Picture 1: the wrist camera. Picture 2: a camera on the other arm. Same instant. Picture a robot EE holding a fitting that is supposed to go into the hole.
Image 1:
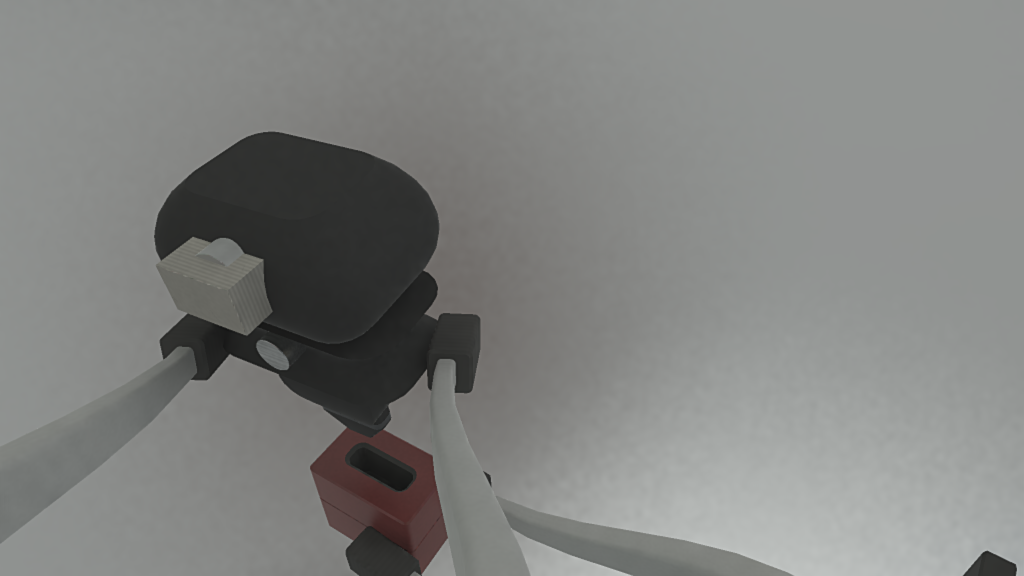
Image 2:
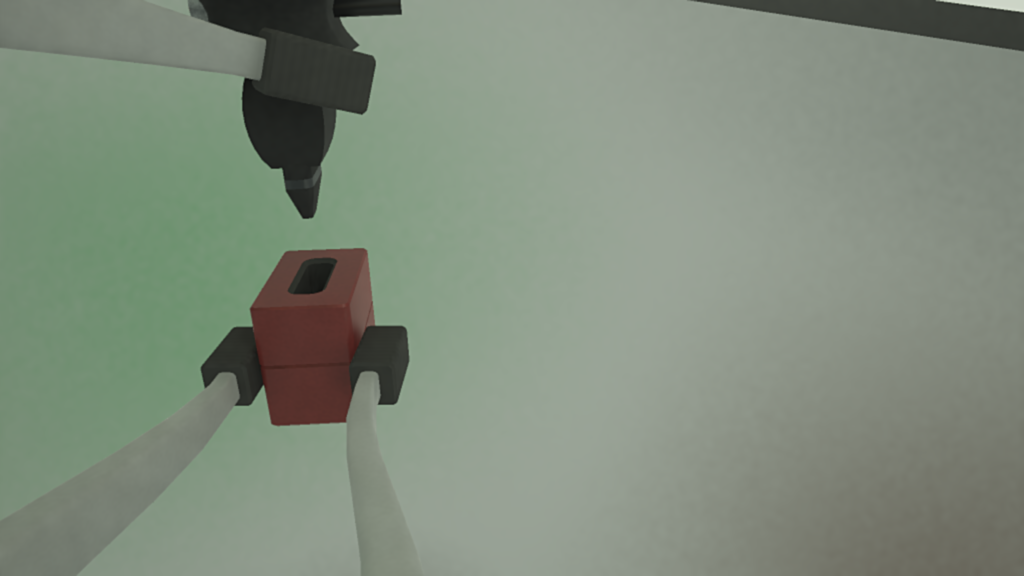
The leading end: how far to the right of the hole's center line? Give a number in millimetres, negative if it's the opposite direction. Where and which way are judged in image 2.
+0.8

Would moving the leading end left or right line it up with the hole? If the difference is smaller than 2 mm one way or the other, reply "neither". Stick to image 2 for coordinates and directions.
neither

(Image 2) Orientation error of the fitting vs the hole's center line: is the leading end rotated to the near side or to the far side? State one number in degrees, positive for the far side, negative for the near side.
-3

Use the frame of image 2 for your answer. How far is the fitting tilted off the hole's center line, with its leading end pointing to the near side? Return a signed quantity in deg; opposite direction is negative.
+3

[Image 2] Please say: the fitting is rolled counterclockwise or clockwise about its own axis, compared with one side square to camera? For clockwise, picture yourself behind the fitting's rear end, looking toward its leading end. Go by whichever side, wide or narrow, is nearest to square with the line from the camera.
Clockwise

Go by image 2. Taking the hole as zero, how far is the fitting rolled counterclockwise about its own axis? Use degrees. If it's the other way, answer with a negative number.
+4

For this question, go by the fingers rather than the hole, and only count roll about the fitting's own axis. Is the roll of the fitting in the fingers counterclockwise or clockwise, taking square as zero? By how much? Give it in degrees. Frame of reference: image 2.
Clockwise, 23 degrees

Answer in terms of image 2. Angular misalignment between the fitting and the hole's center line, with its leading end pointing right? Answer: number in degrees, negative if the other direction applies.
+1

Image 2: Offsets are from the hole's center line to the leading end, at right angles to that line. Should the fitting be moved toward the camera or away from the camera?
toward the camera

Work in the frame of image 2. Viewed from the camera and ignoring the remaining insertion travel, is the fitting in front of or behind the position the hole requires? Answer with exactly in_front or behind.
behind

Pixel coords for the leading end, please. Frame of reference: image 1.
(362, 430)

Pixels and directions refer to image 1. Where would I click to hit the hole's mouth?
(380, 466)

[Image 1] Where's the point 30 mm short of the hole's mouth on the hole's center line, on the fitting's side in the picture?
(360, 375)

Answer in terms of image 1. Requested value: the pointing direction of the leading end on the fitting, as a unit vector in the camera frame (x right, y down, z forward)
[0.05, 0.75, 0.66]

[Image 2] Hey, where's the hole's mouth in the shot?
(313, 275)

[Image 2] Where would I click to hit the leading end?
(309, 214)

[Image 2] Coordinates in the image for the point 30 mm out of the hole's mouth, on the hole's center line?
(290, 110)

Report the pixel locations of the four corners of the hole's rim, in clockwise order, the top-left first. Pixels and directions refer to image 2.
(308, 259), (334, 258), (319, 291), (290, 293)

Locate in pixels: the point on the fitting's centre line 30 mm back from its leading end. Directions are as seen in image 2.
(283, 40)

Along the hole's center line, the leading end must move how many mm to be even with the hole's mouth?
10.7 mm

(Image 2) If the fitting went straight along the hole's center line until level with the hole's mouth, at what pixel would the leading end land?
(317, 268)

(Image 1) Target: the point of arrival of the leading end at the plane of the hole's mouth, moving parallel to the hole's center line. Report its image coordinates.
(369, 460)
